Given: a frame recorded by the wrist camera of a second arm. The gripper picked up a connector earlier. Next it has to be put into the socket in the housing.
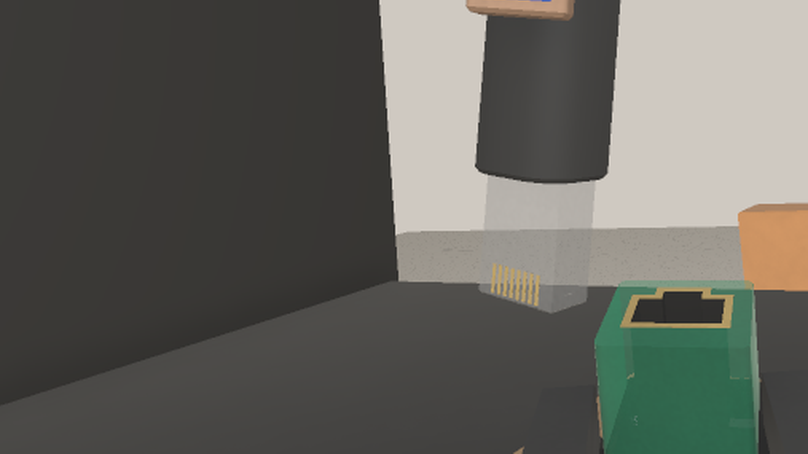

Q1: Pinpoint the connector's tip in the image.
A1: (532,297)
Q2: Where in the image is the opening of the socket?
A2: (678,310)
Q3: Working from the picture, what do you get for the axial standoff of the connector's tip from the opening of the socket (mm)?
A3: 8 mm
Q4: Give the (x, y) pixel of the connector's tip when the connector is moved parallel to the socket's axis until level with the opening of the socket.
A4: (538,361)
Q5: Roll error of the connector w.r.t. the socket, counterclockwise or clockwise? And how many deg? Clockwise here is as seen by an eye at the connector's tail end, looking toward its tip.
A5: Clockwise, 25 degrees
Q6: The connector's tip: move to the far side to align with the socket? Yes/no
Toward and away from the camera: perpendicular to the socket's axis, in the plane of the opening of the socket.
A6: Yes
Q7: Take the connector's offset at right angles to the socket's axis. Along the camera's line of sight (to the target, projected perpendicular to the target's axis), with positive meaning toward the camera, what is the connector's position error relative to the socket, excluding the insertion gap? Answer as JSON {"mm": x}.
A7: {"mm": 9}
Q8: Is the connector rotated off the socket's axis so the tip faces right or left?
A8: Left
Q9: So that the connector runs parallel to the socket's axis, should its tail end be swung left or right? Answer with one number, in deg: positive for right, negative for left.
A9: -9
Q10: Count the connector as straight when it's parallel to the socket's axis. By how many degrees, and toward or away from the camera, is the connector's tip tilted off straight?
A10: 9 degrees, toward the camera.
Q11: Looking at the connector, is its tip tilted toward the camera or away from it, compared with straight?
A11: toward
